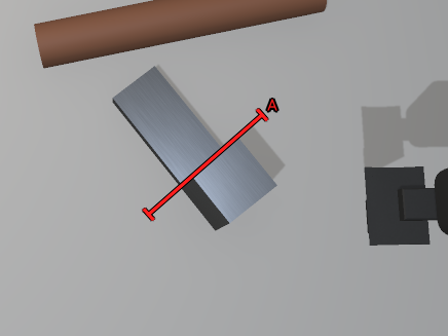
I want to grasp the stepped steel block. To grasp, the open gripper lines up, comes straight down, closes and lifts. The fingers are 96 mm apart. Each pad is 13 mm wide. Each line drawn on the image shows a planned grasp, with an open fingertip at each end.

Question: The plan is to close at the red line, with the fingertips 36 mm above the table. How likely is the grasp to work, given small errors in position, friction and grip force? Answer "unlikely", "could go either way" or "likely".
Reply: likely
